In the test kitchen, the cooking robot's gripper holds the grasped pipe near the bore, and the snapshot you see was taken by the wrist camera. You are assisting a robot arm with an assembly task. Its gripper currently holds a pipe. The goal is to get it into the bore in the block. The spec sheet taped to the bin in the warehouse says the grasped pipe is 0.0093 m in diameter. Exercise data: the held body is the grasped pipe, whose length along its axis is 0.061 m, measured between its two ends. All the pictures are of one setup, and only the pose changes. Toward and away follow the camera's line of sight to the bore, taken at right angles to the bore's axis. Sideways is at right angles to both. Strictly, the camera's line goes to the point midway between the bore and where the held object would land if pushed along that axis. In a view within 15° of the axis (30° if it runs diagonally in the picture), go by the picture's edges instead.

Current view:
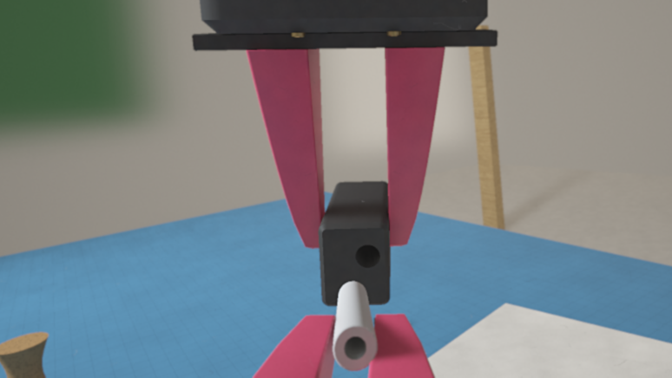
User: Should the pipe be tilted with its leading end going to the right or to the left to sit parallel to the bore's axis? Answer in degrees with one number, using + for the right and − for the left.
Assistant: 2

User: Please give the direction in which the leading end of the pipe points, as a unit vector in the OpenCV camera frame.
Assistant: [-0.12, 0.16, 0.98]

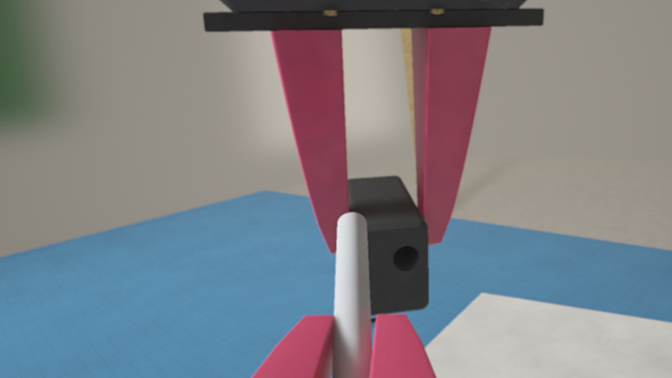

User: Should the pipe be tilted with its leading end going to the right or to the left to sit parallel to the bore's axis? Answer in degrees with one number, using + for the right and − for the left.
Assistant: -8

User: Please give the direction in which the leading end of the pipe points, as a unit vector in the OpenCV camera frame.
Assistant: [-0.11, -0.48, 0.87]

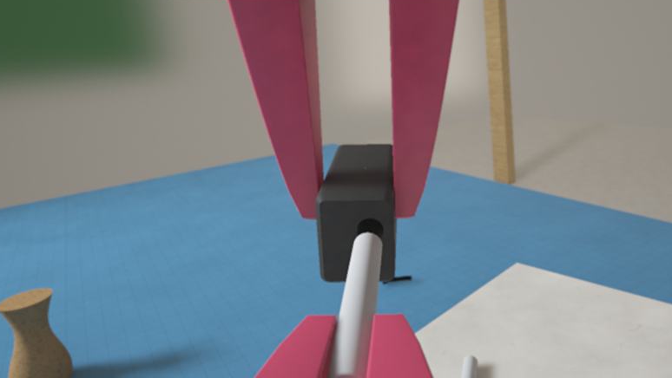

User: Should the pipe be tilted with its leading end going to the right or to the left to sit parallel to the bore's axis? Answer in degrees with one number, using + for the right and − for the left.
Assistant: 0

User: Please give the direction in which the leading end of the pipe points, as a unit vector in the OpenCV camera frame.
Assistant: [-0.01, -0.27, 0.96]

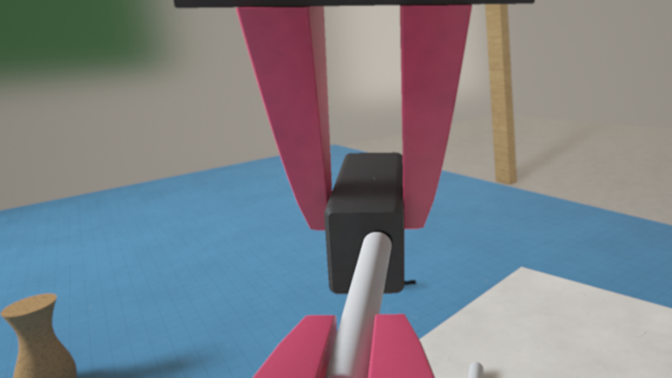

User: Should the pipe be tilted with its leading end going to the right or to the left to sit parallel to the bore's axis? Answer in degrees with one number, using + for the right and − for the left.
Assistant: -3

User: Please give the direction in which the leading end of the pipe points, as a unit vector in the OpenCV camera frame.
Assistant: [0.05, -0.28, 0.96]

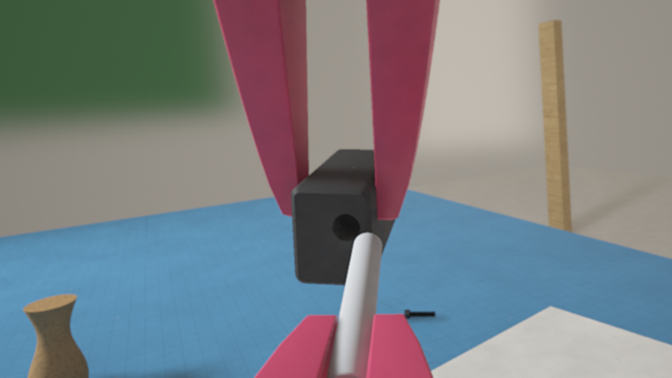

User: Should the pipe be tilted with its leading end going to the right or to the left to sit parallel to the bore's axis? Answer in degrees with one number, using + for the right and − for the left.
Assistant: 8

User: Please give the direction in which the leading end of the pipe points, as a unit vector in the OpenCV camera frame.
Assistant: [-0.01, -0.27, 0.96]

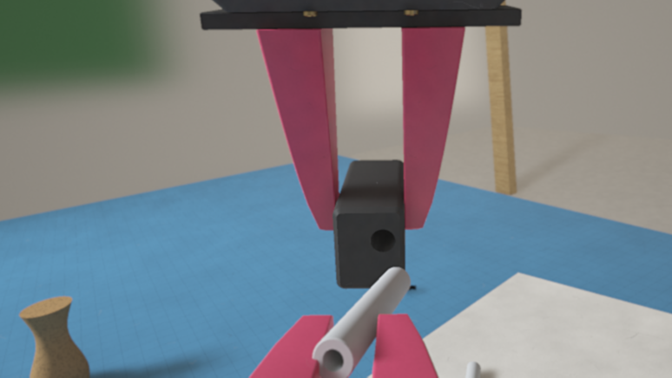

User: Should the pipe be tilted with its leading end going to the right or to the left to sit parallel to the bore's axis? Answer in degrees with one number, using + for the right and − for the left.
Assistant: -13

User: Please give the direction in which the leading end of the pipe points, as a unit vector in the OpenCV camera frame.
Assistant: [0.20, 0.03, 0.98]
